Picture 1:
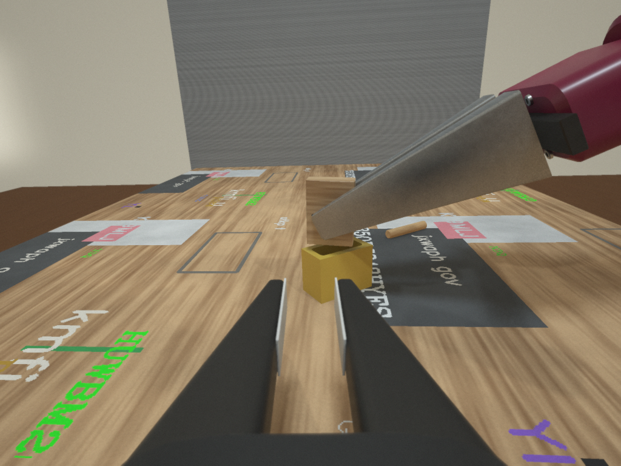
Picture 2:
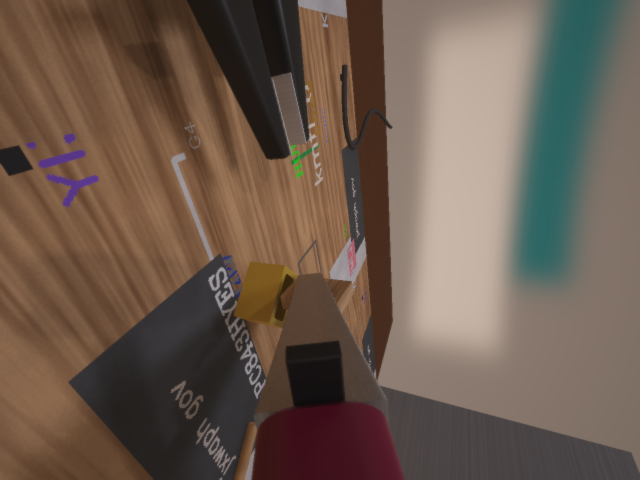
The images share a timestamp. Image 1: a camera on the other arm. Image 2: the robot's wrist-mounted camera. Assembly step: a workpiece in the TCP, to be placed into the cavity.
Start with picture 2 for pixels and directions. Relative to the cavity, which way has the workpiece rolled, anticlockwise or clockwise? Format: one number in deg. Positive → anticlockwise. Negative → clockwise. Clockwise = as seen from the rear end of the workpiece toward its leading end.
-42
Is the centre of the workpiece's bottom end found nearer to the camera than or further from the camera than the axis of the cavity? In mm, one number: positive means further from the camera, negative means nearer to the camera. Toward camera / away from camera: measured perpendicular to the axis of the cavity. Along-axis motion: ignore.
1.1
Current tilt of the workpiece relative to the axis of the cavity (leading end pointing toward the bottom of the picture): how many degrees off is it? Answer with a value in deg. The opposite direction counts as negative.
0
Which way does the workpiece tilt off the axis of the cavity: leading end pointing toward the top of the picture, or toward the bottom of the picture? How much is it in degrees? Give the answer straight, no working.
0 degrees
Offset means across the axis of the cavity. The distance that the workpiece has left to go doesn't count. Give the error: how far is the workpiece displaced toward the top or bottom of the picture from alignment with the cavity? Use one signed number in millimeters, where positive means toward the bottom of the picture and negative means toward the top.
-4.8 mm
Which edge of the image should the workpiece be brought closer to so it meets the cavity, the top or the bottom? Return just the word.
bottom
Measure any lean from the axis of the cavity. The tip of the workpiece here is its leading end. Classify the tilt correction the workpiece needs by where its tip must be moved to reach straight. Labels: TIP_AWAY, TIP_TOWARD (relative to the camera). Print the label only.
TIP_TOWARD
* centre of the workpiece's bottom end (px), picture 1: (330, 242)
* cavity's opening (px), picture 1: (337, 246)
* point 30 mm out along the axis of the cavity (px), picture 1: (336, 198)
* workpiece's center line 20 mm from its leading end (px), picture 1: (330, 210)
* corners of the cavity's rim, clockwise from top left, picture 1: (310, 249), (350, 238), (363, 244), (322, 256)
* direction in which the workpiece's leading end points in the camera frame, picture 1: [0.01, 0.93, 0.36]
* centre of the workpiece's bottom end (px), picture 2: (291, 291)
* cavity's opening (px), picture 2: (284, 297)
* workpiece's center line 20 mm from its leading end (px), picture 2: (318, 295)
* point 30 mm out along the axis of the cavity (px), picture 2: (325, 304)
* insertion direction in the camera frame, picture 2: [-0.90, -0.07, 0.43]
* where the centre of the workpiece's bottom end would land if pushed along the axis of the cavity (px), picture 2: (286, 290)
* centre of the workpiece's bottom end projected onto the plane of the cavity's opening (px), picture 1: (330, 248)
